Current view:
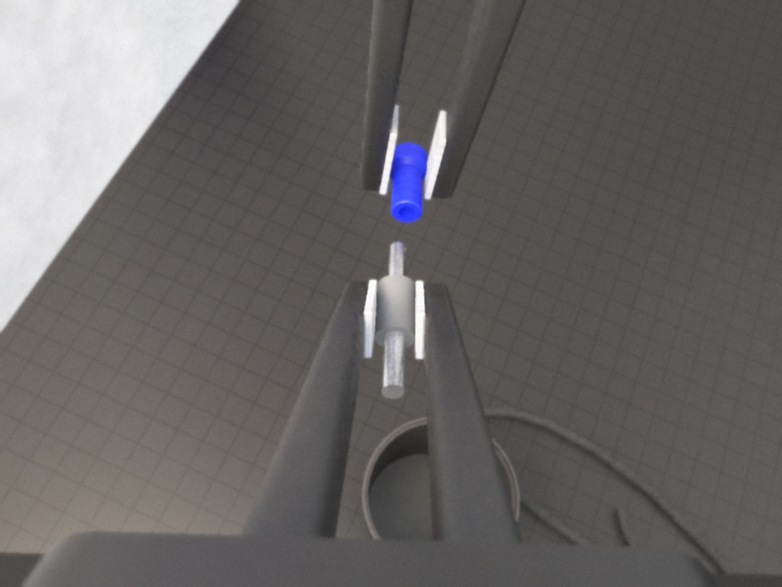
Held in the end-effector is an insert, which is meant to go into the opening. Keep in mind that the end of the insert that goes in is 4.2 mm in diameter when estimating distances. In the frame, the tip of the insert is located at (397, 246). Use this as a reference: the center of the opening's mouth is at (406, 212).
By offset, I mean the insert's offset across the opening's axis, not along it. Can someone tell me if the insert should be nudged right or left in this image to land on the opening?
It should be nudged right.
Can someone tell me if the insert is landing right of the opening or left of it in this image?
It's landing left of it.
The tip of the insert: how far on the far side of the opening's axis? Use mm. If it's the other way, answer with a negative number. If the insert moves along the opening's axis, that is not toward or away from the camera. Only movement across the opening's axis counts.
+2.5
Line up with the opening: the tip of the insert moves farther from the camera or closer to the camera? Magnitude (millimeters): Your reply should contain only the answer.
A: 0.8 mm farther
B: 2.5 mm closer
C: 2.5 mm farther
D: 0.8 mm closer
B
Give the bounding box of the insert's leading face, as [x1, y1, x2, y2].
[391, 241, 404, 250]
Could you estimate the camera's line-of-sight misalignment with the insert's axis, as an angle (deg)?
48°
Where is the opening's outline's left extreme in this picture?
(398, 212)
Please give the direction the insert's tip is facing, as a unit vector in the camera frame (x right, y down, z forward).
[0.03, -0.79, 0.61]
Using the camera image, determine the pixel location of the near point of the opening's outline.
(406, 206)
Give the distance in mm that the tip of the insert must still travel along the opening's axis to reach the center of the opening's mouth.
10.5 mm
